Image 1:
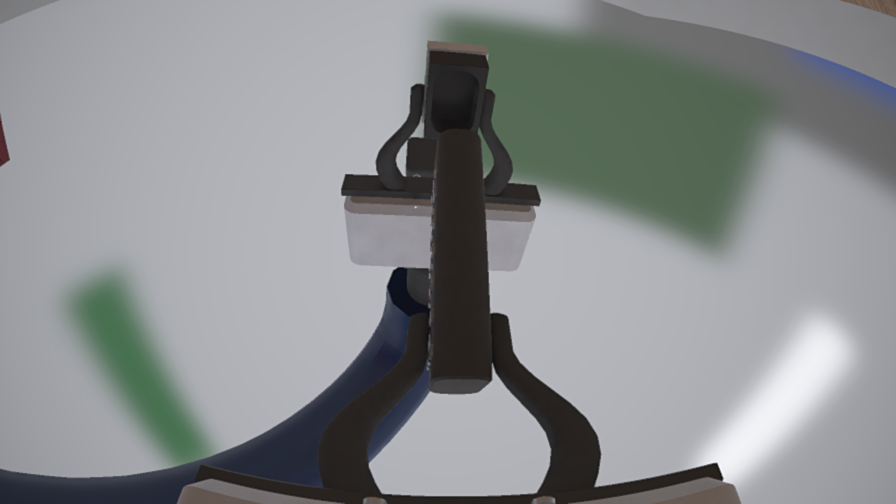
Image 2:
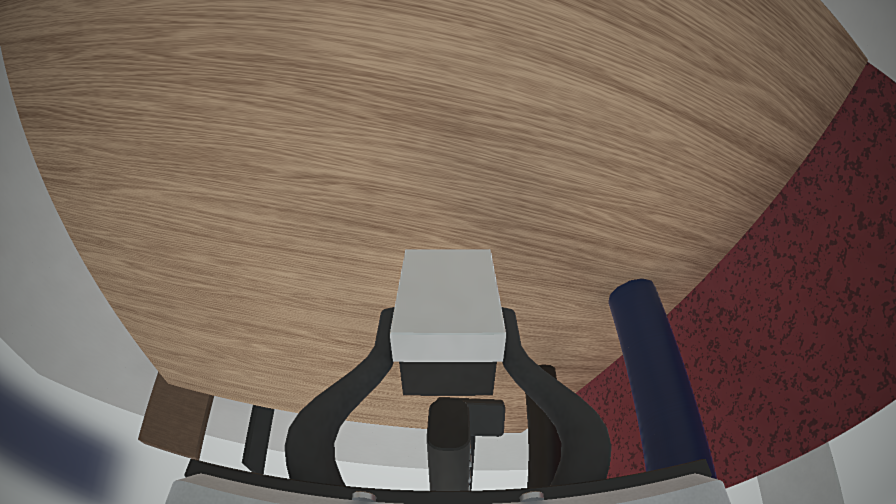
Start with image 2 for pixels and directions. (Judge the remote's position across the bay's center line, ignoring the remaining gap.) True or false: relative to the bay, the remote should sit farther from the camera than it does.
True
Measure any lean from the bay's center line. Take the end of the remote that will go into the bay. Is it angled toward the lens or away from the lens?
Away from the lens
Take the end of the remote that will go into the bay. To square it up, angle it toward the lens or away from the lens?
Toward the lens
